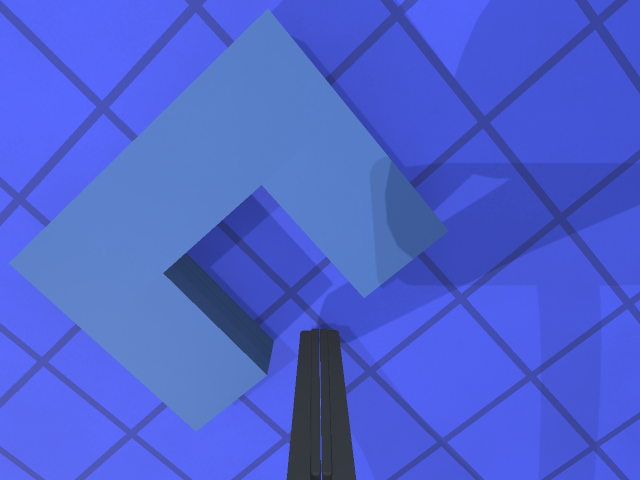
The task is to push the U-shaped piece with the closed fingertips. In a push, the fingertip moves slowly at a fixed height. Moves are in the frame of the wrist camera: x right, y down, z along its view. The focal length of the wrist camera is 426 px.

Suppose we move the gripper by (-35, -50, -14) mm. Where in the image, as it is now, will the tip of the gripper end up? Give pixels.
(185, 162)

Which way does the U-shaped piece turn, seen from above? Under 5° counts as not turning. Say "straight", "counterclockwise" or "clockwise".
straight
